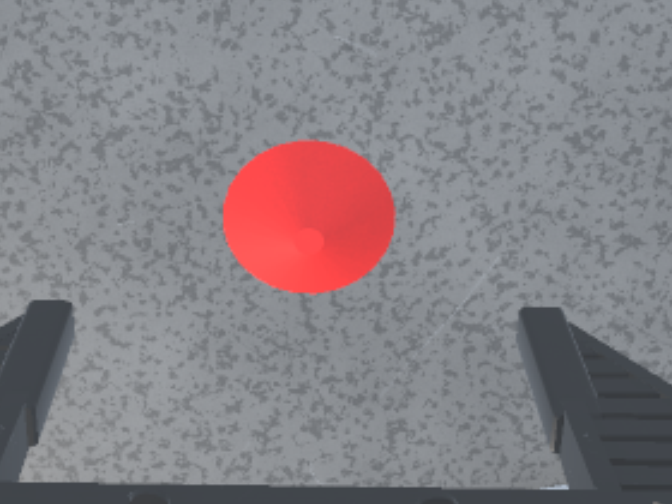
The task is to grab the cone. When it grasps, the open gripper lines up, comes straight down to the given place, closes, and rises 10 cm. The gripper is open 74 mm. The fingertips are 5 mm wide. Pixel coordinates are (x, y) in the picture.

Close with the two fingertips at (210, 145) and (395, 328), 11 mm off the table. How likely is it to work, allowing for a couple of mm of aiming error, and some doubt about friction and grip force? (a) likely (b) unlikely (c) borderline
b
